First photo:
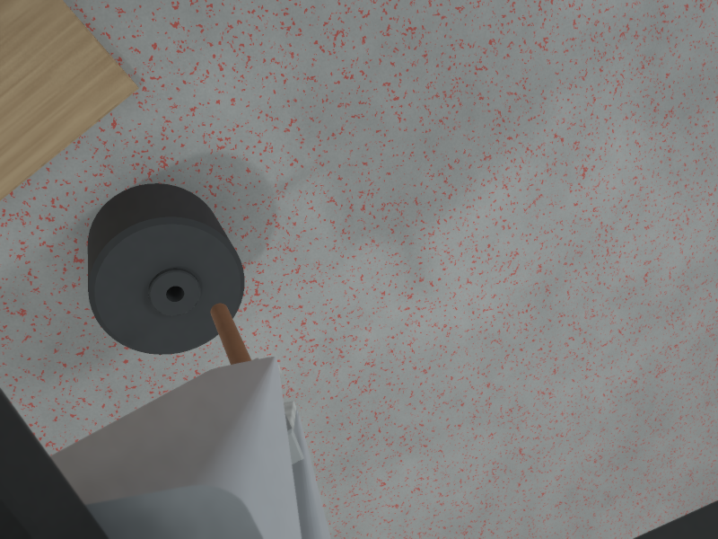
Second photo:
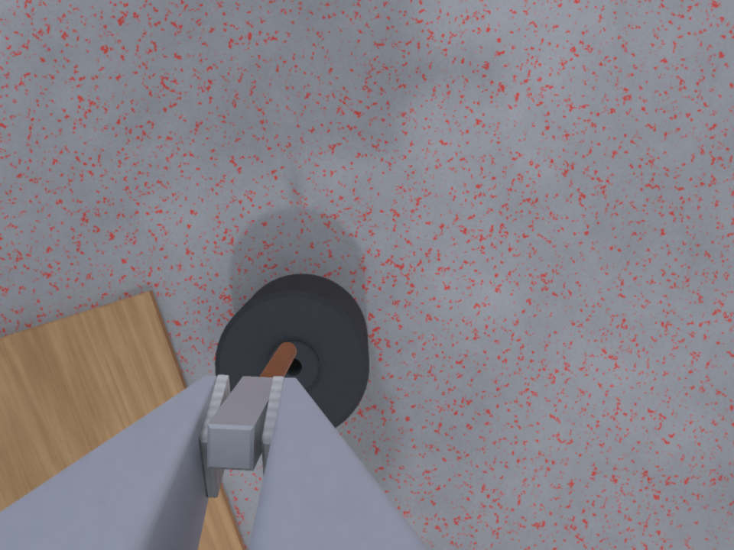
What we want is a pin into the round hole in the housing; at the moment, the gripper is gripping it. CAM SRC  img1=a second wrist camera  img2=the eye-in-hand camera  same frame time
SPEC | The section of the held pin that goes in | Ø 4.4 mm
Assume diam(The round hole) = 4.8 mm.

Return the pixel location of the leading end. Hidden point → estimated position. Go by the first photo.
(219, 311)
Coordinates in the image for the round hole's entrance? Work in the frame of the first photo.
(175, 294)
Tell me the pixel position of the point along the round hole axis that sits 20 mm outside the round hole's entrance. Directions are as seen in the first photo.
(185, 327)
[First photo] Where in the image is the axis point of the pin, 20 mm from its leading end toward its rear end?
(234, 347)
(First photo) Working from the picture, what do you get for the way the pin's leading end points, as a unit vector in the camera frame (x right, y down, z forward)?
[-0.37, -0.35, 0.86]
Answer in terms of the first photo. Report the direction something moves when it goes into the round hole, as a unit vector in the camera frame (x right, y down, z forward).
[-0.38, -0.38, 0.84]
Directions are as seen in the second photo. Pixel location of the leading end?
(287, 351)
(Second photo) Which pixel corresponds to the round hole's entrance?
(292, 367)
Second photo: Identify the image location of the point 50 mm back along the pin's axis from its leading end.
(243, 425)
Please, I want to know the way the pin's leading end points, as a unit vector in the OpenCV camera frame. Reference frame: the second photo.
[0.03, -0.13, 0.99]
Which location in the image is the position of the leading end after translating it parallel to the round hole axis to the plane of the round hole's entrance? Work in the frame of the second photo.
(294, 333)
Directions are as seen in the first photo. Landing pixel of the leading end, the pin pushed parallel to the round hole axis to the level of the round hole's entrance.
(206, 281)
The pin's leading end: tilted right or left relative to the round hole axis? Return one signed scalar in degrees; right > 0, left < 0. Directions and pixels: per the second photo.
+2
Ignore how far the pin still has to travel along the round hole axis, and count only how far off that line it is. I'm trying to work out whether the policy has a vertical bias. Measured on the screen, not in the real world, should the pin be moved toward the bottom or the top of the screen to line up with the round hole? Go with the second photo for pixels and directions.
Bottom
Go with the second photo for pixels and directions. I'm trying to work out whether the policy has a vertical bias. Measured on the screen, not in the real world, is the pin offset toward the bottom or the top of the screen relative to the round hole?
Top
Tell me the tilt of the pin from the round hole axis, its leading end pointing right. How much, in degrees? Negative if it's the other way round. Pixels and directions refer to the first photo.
0
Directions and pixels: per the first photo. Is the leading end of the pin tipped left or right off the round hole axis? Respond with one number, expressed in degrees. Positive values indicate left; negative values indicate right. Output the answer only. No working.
0
